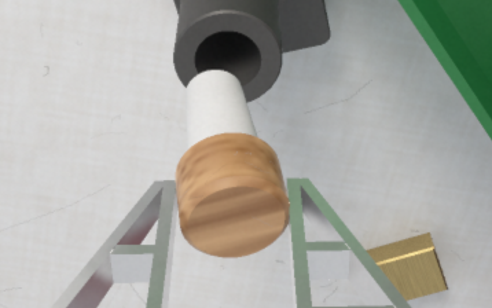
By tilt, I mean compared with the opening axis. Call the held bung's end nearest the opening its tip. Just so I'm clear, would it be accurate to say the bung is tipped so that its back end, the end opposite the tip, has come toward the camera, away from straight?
No
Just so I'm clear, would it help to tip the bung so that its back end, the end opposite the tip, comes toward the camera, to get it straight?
Yes
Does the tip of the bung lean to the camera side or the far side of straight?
It leans to the camera side, by 5°.
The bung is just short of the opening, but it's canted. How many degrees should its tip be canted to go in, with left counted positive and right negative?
-8°
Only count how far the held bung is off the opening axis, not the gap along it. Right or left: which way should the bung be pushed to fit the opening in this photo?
It should be pushed to the right.
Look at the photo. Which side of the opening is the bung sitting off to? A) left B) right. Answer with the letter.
A
